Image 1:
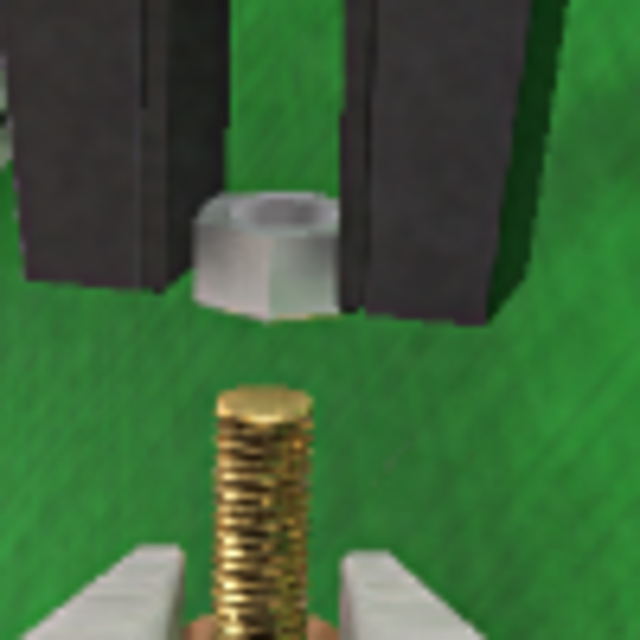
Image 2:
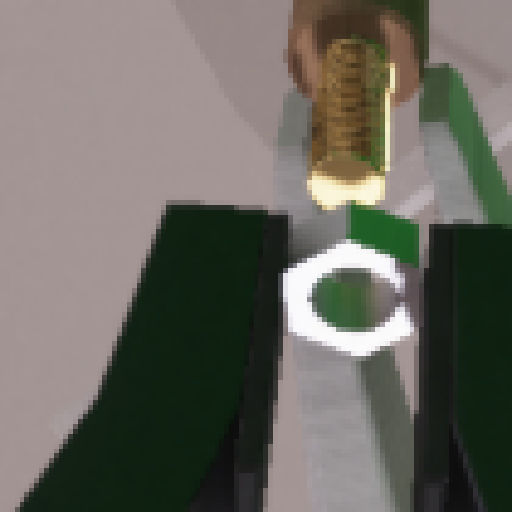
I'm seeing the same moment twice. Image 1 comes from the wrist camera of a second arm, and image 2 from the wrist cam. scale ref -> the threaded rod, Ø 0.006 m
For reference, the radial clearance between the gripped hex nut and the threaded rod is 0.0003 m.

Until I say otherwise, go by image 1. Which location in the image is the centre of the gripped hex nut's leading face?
[283, 297]
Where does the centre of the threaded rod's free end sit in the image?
[264, 400]
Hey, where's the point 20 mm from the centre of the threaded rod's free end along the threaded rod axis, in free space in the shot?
[270, 74]
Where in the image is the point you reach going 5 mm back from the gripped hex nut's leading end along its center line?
[284, 215]
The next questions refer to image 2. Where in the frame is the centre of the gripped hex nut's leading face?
[357, 252]
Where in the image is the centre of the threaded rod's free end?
[346, 185]
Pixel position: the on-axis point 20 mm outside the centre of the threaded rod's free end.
[330, 372]
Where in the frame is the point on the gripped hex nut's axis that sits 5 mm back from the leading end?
[354, 299]
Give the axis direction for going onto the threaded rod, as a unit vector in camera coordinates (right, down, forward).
[-0.02, -0.64, 0.77]
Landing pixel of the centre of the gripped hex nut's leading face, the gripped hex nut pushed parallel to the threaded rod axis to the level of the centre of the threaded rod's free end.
[362, 193]
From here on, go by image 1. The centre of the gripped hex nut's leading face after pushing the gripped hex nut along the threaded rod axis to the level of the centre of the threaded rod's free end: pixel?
[280, 406]
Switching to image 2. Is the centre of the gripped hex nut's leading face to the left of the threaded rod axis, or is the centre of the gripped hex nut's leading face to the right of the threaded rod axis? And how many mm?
1.2 mm right
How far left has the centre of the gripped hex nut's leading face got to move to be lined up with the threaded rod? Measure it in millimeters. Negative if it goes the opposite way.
+1.2
